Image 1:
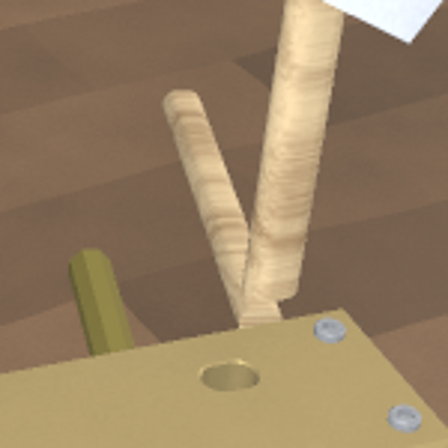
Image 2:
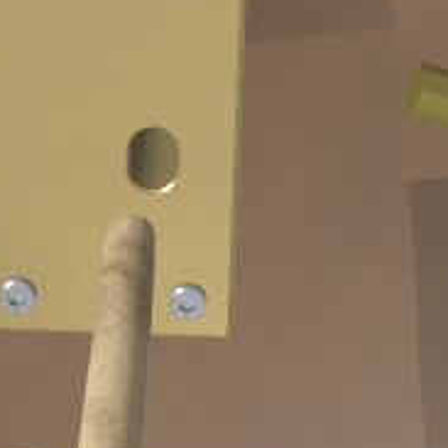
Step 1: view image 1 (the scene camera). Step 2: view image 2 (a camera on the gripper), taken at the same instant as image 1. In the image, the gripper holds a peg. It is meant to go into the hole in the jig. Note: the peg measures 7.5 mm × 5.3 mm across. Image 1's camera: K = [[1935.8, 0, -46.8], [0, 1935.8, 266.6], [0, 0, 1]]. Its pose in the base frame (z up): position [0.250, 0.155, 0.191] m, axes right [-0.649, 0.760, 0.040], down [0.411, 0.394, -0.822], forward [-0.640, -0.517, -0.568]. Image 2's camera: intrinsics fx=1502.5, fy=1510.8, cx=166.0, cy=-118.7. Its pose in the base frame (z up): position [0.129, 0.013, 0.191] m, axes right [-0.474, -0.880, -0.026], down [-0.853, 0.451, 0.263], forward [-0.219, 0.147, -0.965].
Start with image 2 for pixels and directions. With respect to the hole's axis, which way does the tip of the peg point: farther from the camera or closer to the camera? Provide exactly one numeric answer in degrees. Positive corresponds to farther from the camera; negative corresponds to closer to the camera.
0
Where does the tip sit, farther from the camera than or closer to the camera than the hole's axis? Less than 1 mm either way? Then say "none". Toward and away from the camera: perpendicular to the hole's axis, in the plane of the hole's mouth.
Farther
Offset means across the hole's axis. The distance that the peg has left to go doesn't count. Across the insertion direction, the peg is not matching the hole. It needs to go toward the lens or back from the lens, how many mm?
Toward the lens, 2.9 mm.
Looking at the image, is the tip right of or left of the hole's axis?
Left
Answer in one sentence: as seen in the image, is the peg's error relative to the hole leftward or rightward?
Its error is leftward.
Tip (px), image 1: [269, 288]
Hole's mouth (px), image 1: [229, 375]
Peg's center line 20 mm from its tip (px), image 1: [290, 157]
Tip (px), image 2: [130, 246]
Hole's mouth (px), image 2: [153, 160]
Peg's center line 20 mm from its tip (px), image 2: [120, 352]
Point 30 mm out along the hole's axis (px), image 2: [142, 297]
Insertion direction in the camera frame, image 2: [0.03, -0.26, 0.96]
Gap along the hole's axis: 15.0 mm
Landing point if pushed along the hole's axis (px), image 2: [137, 181]
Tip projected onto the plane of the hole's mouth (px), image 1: [254, 379]
